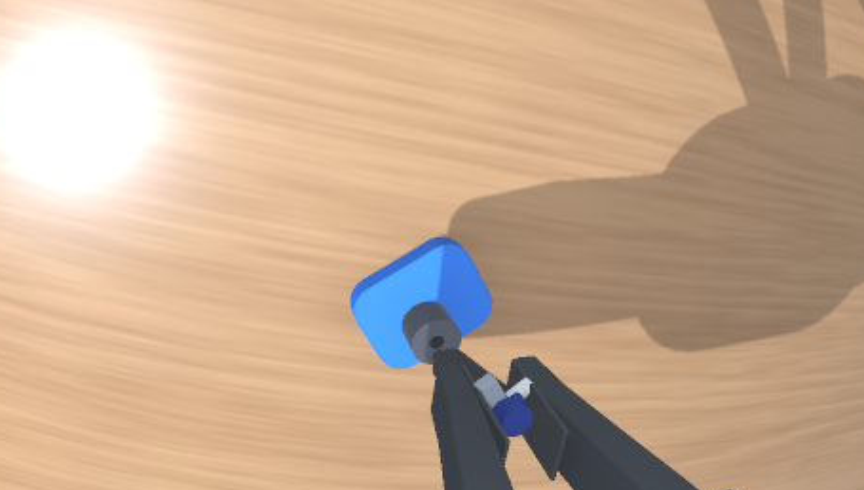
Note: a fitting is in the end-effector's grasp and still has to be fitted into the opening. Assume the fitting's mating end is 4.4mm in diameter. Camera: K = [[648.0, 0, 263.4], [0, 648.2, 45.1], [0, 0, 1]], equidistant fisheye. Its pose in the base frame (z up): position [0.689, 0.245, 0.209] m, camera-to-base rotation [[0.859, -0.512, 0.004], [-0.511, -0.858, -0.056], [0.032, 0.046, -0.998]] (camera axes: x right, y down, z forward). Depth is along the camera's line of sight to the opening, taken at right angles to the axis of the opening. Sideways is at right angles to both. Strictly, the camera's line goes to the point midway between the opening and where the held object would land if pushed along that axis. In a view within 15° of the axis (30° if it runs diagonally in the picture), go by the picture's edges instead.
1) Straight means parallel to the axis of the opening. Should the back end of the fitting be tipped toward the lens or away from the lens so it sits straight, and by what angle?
Away from the lens, 5°

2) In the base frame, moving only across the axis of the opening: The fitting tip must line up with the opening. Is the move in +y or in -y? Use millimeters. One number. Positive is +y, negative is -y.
-3.1

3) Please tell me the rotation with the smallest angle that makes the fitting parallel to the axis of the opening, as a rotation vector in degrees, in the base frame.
[5, -10, 0]

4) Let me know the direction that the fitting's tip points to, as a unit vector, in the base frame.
[-0.17, -0.09, -0.98]

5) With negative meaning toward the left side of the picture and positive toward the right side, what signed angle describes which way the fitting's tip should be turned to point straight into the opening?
+10°

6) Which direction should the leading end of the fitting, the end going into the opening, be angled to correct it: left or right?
right

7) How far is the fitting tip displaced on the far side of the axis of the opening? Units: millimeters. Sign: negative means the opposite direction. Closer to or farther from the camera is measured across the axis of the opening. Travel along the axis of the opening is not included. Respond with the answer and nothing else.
-3.1

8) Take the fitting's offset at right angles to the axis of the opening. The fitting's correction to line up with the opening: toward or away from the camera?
Away
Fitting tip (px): [438, 355]
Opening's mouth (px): [436, 342]
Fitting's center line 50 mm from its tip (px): [515, 419]
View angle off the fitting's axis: 31°
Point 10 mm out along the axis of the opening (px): [445, 356]
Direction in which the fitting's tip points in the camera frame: [-0.13, 0.11, 0.98]
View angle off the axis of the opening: 34°
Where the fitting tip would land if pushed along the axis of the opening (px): [428, 338]
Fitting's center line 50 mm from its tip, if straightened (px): [492, 449]
